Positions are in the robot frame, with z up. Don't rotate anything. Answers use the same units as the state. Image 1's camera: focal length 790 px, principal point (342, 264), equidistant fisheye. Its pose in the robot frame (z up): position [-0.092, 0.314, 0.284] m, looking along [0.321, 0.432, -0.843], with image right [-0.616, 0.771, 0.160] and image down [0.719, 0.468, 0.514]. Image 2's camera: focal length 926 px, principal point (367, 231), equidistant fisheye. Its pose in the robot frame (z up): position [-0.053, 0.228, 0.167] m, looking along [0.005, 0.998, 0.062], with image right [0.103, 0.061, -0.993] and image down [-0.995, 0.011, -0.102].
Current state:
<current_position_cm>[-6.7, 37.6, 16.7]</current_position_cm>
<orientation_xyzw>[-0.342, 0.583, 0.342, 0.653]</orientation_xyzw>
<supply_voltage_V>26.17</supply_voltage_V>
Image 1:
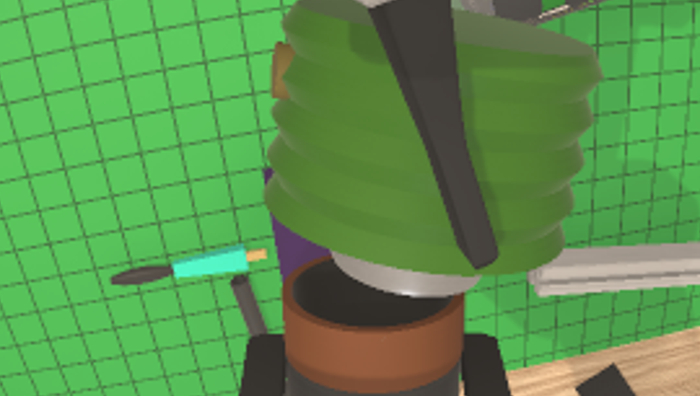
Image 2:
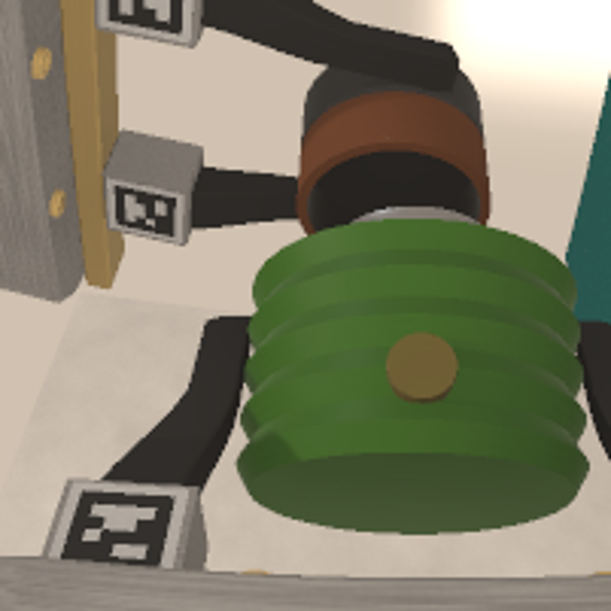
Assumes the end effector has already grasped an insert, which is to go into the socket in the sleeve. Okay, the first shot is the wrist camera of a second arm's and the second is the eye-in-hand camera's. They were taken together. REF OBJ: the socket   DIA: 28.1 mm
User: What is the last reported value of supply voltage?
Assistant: 26.17 V
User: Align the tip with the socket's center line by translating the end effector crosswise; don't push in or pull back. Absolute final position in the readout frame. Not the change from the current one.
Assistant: [-6.3, 37.1, 17.1]
